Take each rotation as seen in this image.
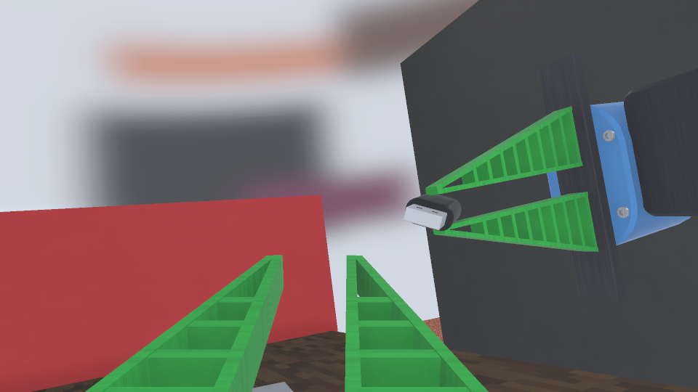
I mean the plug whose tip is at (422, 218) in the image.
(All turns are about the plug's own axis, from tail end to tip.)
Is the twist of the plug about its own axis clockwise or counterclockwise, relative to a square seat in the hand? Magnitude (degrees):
clockwise, 25 degrees

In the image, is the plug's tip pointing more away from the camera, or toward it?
toward

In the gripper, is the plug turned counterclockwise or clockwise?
clockwise
